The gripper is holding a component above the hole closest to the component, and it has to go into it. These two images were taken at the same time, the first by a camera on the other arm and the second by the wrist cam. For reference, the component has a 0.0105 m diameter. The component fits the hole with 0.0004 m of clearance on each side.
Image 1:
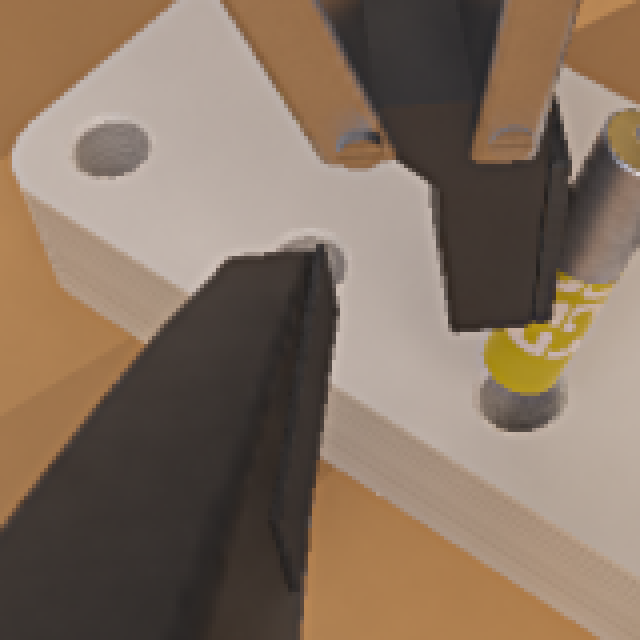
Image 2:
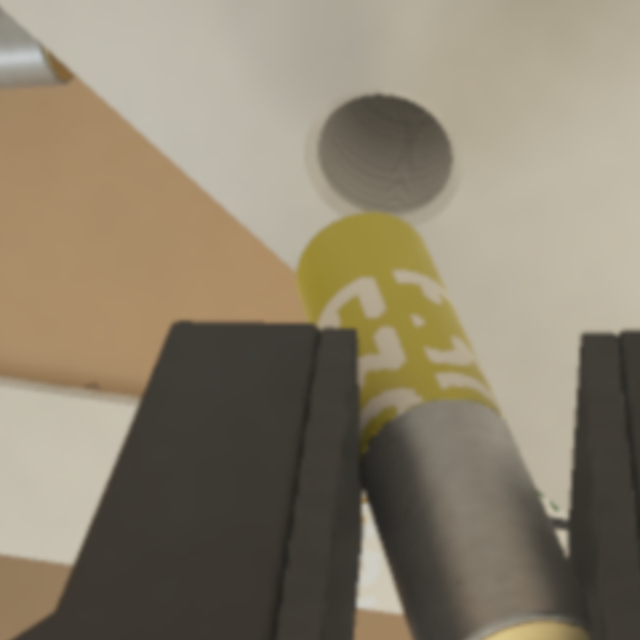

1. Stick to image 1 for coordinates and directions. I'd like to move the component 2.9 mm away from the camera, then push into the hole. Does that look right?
Not yet. Tilt the component's back end 21° left, pivoting on its tip. Then make that move, and guide it straight in.
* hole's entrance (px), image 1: (519, 393)
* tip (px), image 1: (520, 362)
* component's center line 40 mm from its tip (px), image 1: (634, 164)
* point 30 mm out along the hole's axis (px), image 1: (512, 259)
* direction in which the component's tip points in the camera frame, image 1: [-0.37, 0.58, 0.72]
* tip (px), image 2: (362, 268)
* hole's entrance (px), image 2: (383, 161)
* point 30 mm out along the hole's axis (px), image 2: (320, 374)
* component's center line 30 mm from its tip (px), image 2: (460, 522)
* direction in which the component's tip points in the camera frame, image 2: [-0.26, -0.57, 0.78]
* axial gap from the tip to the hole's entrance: 11.9 mm
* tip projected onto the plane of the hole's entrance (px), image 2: (383, 192)
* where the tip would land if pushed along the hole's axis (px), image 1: (523, 411)
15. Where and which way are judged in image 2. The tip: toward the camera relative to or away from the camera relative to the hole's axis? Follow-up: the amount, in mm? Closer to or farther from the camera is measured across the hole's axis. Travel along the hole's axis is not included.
away, 2.8 mm
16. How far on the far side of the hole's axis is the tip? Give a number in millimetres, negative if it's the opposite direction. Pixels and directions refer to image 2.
2.8
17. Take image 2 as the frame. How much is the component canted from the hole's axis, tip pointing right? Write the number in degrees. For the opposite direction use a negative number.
-20
